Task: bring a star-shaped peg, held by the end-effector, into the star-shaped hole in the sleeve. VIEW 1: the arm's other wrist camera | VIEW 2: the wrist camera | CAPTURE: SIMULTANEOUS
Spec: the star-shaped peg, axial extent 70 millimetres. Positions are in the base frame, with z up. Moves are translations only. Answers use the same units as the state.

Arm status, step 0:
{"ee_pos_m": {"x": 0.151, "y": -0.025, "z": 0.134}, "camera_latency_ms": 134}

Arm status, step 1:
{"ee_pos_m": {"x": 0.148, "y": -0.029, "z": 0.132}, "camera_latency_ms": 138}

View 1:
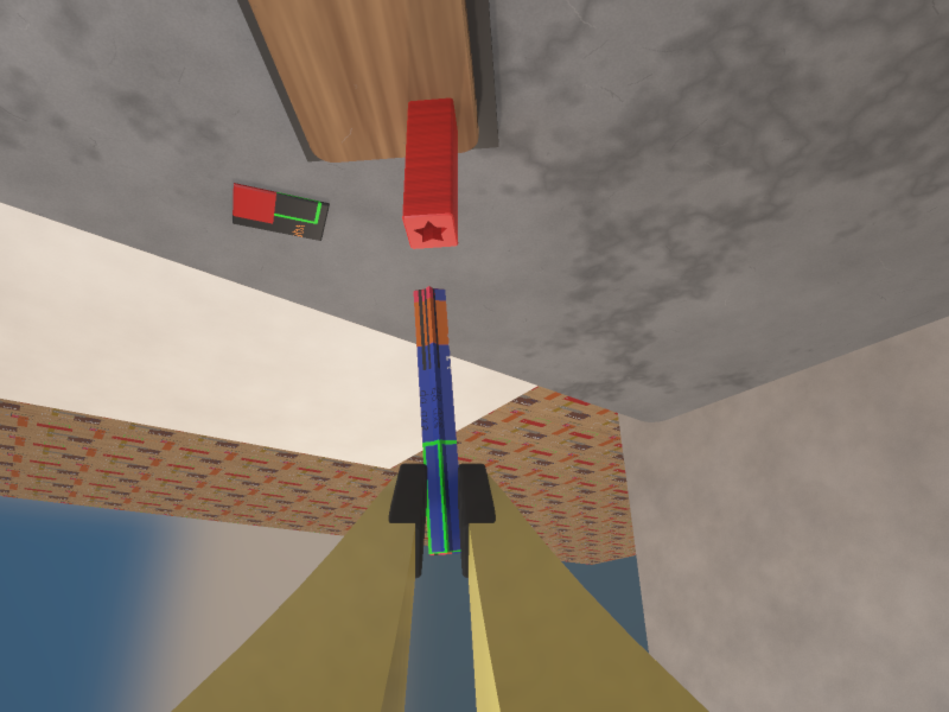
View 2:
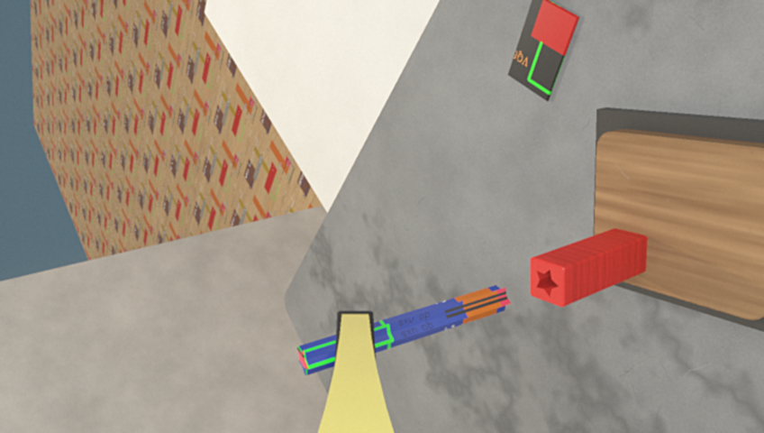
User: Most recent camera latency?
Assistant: 138 ms

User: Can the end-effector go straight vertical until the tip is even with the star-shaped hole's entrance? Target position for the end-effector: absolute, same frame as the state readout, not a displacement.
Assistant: {"x": 0.148, "y": -0.029, "z": 0.112}
